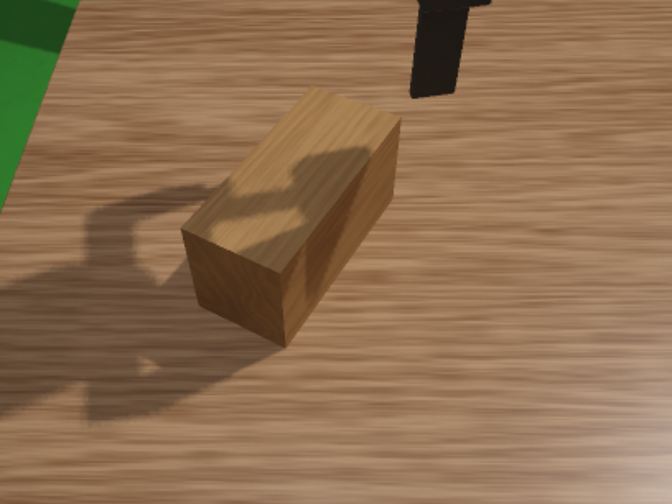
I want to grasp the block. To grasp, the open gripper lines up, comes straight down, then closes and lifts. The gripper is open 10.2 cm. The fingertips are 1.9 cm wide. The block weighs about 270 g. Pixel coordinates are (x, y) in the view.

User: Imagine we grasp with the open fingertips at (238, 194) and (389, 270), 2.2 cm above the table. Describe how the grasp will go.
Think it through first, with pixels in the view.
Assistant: Way in: clear.
The fingers overlap it by 4.2 cm from their tips.
Width at the pads: 5.7 cm
Once gripped, the pads press on it head-on.
Weight: about 270 g
Center of mass: (299, 211), 0.2 cm horizontally from the middle of where it's gripped
The pads can hold that.
Answer: It's held firmly, and lifts cleanly.
